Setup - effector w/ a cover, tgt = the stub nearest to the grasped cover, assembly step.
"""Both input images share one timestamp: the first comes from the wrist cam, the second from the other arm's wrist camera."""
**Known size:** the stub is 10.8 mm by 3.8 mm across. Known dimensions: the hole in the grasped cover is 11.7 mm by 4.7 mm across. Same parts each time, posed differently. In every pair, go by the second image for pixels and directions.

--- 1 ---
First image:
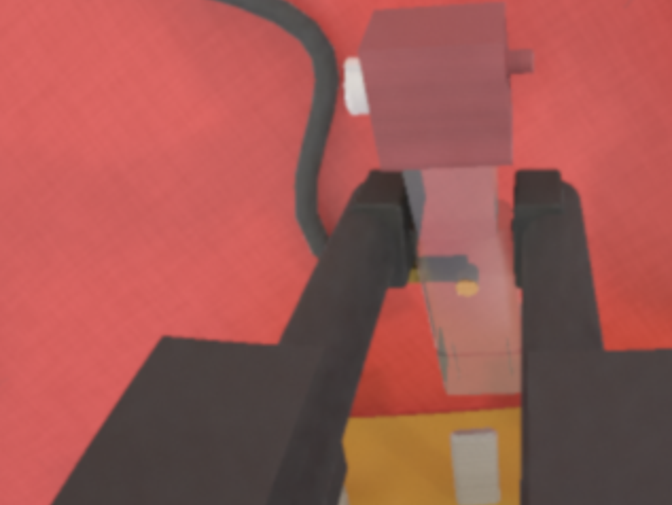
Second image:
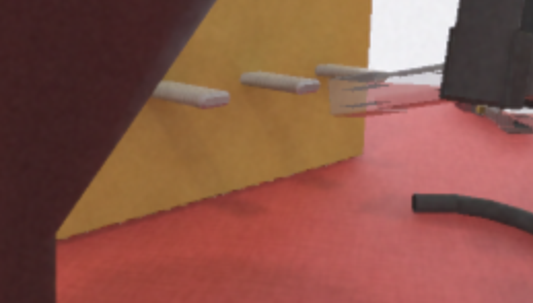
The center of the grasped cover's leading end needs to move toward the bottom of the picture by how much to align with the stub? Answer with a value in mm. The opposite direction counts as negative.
-1.6
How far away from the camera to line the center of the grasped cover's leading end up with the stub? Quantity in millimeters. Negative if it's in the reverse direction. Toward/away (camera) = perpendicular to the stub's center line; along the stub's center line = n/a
3.3
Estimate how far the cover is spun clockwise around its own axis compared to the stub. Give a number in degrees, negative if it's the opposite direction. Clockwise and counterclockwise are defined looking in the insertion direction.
8
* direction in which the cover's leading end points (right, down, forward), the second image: [-0.77, 0.11, 0.63]

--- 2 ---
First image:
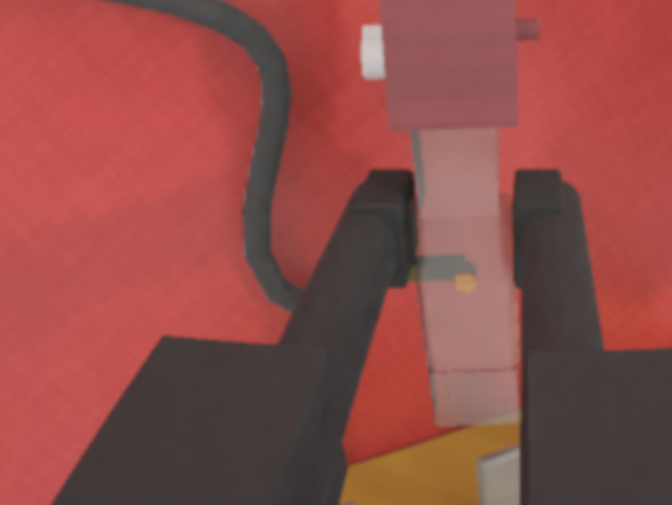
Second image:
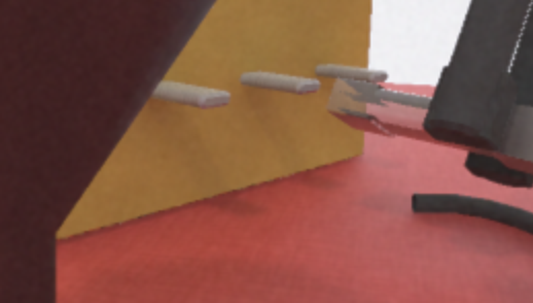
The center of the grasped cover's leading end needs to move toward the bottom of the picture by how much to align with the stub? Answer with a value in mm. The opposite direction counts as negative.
-3.0
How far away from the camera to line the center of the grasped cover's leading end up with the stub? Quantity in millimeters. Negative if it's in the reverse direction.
-3.4
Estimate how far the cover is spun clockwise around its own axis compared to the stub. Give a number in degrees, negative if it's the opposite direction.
27
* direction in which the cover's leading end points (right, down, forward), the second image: [-0.73, -0.18, 0.65]

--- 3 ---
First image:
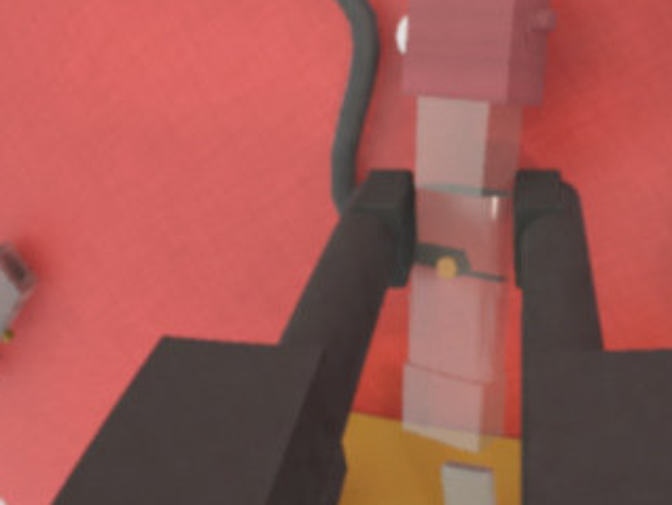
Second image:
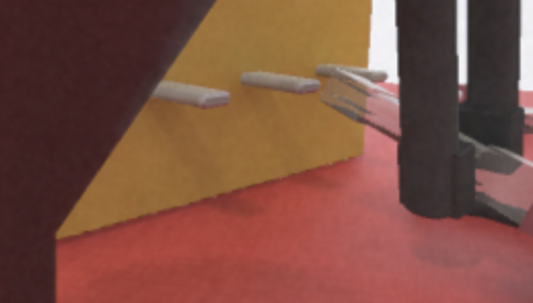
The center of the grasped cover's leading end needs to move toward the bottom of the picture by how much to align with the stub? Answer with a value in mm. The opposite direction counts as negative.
1.0
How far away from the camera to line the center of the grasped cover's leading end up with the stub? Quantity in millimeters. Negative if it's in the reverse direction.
-2.0
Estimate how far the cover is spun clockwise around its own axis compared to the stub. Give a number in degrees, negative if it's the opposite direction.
15
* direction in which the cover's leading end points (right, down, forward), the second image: [-0.67, -0.45, 0.59]

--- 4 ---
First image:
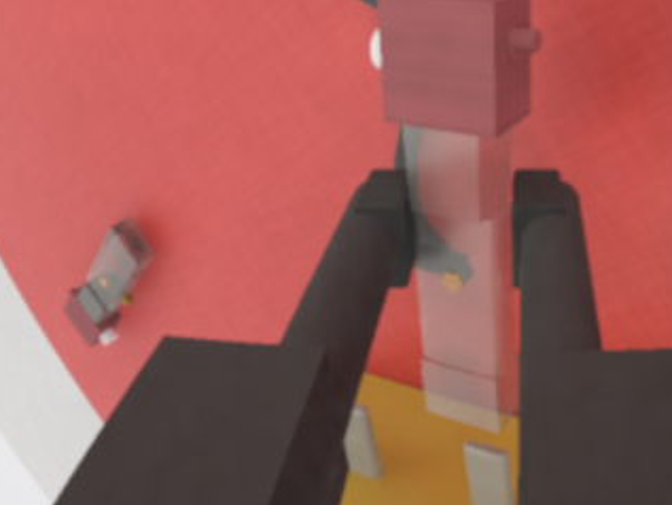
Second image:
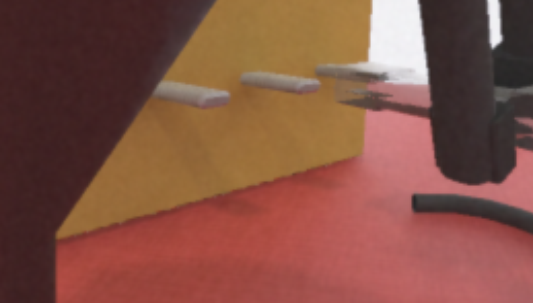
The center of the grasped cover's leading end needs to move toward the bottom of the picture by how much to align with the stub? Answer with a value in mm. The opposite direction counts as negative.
3.5
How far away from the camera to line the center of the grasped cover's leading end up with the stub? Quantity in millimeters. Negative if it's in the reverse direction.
0.8
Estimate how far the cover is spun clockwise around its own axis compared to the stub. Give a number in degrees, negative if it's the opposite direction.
0
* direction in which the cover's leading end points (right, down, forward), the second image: [-0.71, -0.20, 0.68]

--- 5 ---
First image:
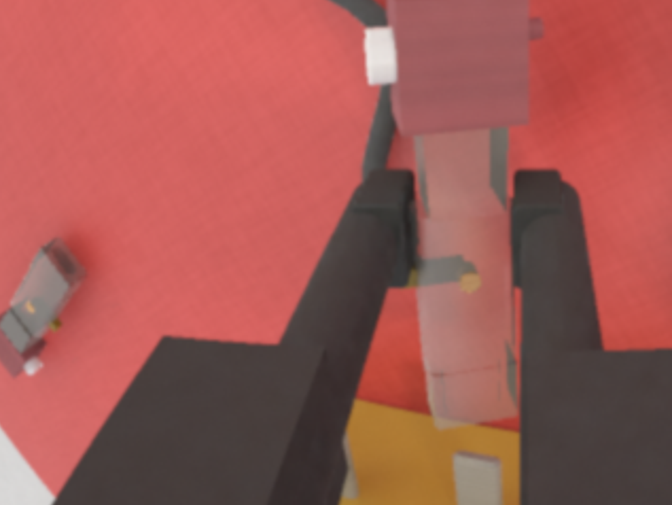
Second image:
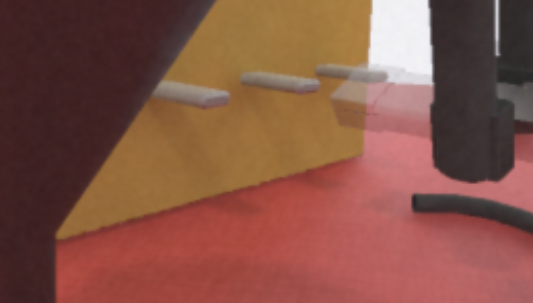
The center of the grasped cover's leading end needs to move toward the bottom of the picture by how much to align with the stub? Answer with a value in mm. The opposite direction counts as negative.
0.1
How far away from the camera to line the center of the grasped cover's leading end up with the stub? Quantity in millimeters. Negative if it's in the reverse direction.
0.0
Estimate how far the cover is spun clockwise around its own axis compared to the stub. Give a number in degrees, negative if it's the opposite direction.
-31
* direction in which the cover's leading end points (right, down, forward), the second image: [-0.73, -0.16, 0.67]
